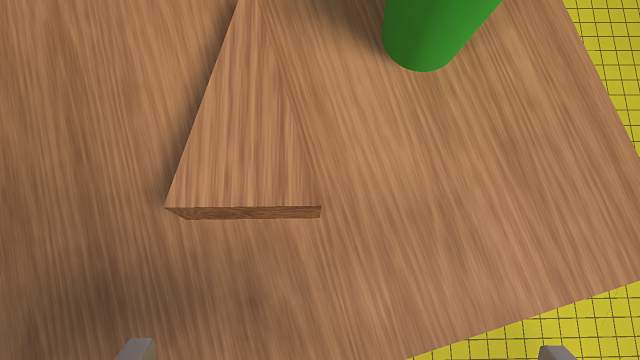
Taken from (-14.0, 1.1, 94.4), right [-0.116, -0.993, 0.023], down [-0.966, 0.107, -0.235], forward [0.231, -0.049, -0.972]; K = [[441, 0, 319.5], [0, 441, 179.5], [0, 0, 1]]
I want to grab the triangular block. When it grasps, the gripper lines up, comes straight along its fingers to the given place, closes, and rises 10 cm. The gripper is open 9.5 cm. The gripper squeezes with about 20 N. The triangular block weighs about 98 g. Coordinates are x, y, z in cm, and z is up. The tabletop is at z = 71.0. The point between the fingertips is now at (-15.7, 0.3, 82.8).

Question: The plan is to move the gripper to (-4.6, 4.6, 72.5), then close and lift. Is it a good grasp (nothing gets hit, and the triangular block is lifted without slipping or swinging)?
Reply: Yes.
